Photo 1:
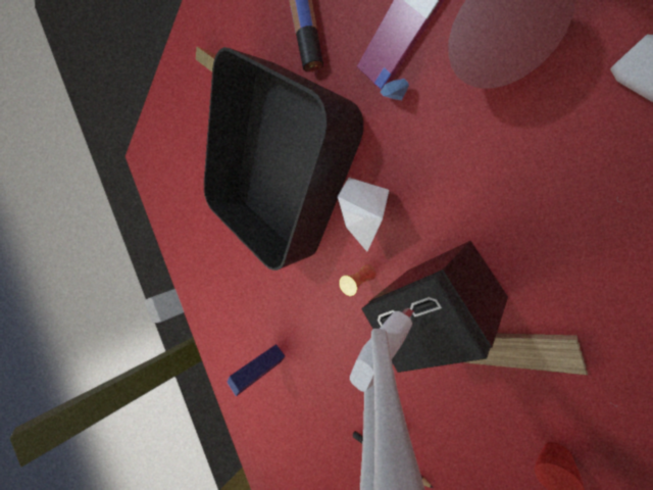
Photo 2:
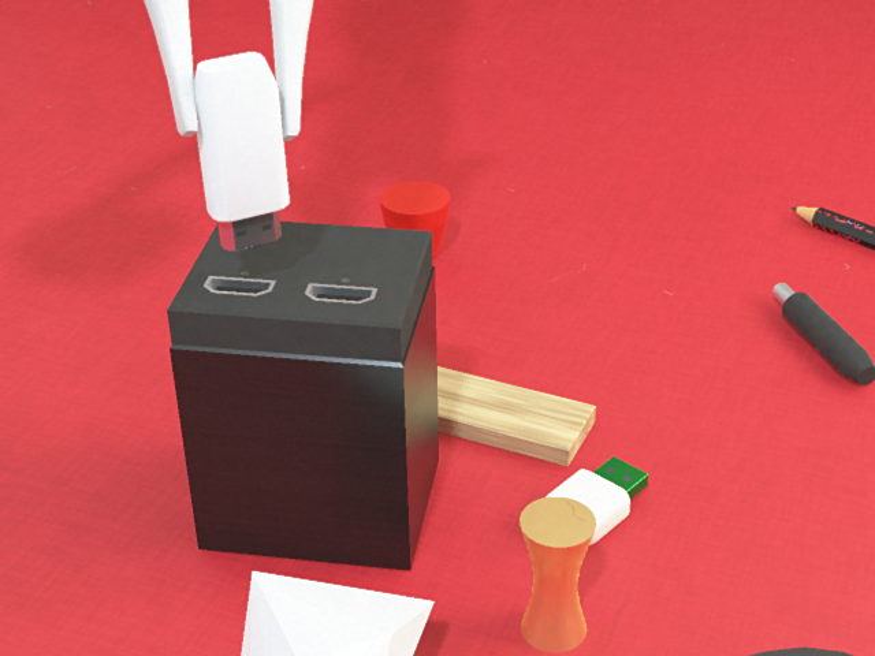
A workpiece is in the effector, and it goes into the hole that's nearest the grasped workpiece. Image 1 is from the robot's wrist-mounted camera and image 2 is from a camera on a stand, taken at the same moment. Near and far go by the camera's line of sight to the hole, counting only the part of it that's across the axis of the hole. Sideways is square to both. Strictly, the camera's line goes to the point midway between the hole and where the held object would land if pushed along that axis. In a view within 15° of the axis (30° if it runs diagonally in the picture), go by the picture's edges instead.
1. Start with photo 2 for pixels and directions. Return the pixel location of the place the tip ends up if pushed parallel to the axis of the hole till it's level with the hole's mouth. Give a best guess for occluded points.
(257, 290)

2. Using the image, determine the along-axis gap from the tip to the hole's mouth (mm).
13.0

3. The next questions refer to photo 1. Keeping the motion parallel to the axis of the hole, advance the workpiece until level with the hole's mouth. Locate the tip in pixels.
(415, 307)

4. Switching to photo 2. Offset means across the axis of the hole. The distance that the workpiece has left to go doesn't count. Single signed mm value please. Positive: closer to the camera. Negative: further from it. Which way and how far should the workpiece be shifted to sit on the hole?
-2.5

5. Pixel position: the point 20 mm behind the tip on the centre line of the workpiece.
(243, 164)

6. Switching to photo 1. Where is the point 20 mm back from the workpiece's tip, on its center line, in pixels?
(388, 340)

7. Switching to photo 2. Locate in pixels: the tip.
(252, 242)

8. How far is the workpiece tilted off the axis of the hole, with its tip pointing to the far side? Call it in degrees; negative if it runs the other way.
-2

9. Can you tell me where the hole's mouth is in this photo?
(238, 286)

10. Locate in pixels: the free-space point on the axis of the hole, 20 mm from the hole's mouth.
(230, 212)

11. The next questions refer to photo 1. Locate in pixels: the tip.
(405, 318)

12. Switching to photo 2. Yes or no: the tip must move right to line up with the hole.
no

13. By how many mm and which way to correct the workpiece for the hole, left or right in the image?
4.4 mm left

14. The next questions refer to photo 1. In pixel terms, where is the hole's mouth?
(423, 306)

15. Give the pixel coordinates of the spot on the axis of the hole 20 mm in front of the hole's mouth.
(408, 324)

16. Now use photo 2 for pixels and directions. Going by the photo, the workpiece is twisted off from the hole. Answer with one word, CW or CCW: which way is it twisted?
CCW

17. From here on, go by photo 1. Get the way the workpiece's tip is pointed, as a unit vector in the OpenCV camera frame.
[0.59, -0.26, 0.76]
